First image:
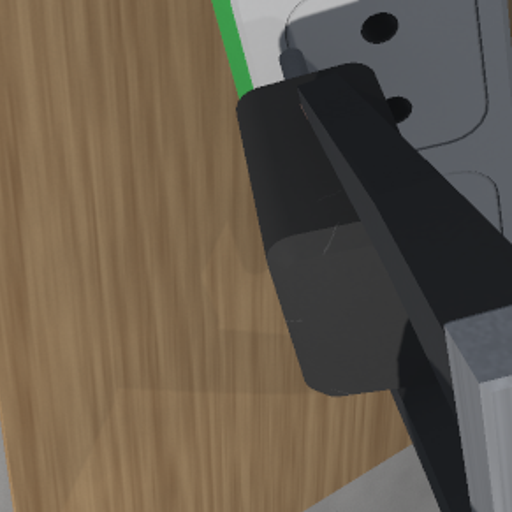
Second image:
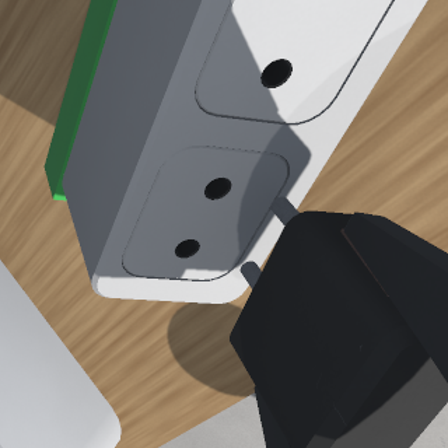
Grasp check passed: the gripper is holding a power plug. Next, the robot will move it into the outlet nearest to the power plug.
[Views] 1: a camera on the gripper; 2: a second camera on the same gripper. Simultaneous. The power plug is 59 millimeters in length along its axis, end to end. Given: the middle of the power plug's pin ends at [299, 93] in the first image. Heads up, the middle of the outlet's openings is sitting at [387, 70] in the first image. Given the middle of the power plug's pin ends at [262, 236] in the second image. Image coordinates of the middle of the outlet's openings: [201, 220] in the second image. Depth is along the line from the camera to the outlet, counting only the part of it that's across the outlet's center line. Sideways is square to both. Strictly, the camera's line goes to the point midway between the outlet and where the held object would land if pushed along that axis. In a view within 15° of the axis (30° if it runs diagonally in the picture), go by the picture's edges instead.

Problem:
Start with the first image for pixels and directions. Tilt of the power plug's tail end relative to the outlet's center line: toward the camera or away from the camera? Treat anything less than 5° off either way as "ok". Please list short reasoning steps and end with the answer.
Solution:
Tip at [299, 93]
50 mm back along its center line: [356, 281]
If it were straight, that would be at [350, 255]
The difference has a component of 28.8 px away from the camera
At about 4.98 px/mm, that's 28.8 / 4.98 = 5.8 mm
Its tail end leans asin(5.8 / 50) = 7° that way, so its tip points toward the camera
Answer: away

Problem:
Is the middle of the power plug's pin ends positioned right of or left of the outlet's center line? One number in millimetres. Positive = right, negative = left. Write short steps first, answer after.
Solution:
Tip at [299, 93], outlet at [387, 70]
Gap along the axis ≈ 2.6 mm
Pushed straight in, it lands at [297, 87]
Its miss has a component of 89.3 px left
Scale that way ≈ 5.57 px/mm
Offset = 89.3 / 5.57 = 16.0 mm
Answer: -16.0
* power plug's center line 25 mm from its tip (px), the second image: [310, 298]
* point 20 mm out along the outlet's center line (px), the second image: [229, 276]
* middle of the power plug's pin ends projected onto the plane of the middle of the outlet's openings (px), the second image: [258, 229]

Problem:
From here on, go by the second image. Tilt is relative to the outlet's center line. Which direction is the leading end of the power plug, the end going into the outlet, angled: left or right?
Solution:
left

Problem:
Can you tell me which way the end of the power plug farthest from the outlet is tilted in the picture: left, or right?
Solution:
Right
